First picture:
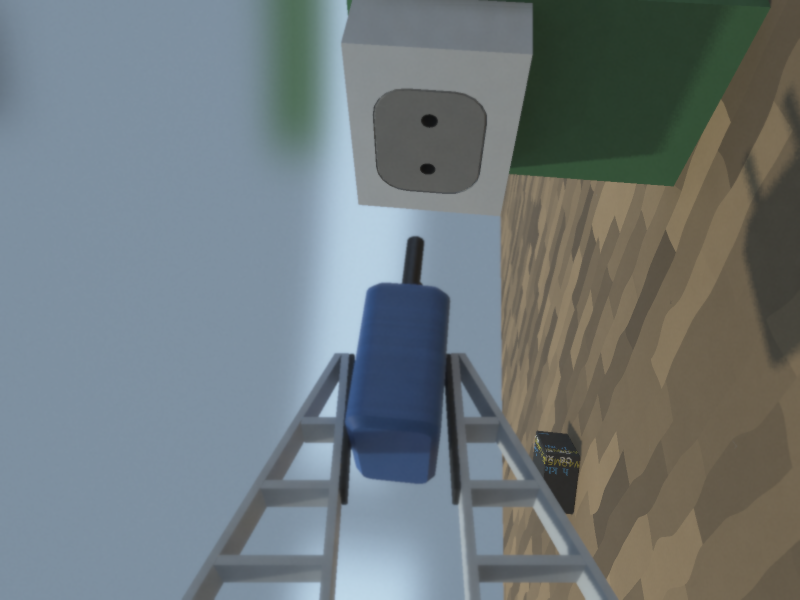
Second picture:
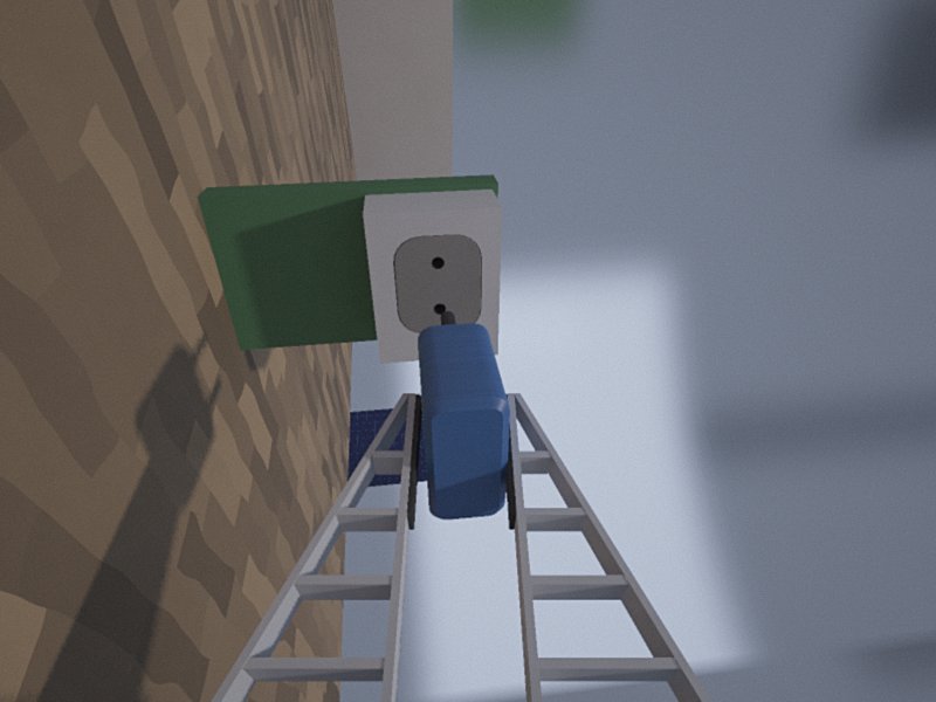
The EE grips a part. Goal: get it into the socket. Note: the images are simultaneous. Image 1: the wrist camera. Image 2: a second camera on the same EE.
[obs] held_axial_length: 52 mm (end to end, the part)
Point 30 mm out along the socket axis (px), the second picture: (446, 327)
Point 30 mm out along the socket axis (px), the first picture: (418, 224)
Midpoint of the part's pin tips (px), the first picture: (415, 262)
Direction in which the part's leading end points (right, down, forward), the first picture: [0.11, -0.84, 0.54]

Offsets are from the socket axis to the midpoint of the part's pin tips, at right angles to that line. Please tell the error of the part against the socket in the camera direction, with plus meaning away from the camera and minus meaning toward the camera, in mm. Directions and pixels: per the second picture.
-1 mm

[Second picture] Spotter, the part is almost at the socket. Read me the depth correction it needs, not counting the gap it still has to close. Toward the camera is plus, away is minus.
-1 mm
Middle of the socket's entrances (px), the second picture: (438, 286)
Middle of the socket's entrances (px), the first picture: (428, 146)
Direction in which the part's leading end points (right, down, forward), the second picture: [-0.11, -0.55, 0.83]
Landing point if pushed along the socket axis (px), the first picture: (429, 149)
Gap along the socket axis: 42 mm

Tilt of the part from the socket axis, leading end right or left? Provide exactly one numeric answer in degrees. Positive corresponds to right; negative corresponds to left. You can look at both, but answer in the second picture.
1

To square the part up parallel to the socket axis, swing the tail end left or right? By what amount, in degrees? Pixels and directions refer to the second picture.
1° right
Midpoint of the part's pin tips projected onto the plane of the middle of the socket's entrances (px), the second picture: (437, 283)

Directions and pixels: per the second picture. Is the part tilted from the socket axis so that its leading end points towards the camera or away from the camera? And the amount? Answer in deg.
1° towards
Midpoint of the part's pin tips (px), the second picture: (448, 343)
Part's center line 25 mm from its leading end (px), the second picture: (456, 393)

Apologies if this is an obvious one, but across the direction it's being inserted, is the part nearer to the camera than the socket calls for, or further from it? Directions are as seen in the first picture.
further

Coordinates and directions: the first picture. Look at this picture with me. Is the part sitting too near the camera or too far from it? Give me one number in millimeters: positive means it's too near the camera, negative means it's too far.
-1 mm
